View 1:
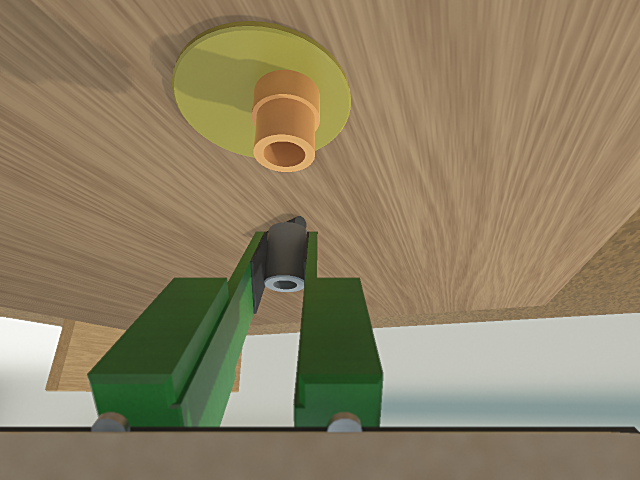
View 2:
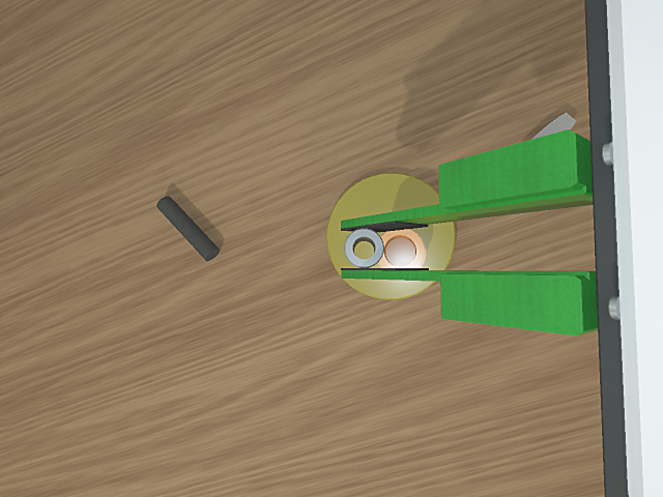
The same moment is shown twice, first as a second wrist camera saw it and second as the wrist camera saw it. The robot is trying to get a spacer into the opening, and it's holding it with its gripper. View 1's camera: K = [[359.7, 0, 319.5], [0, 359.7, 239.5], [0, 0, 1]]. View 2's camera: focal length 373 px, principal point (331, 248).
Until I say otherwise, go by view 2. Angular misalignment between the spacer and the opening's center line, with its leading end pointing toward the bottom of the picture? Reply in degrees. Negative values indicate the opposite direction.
0
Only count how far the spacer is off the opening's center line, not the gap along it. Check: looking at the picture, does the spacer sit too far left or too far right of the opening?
Too far left
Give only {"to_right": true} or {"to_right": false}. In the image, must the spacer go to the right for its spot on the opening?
{"to_right": true}
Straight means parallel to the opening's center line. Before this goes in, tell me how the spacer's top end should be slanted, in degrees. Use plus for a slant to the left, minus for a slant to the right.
+6°
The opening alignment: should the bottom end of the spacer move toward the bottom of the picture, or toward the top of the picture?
up
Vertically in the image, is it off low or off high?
Low
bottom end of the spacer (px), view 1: (288, 232)
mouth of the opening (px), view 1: (284, 154)
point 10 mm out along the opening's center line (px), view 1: (283, 175)
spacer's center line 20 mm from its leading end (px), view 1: (285, 276)
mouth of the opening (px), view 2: (400, 251)
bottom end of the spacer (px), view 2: (364, 251)
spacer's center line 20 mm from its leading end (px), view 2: (364, 248)
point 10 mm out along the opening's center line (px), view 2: (399, 250)
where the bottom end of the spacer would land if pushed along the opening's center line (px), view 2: (369, 253)
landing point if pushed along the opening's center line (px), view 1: (290, 176)
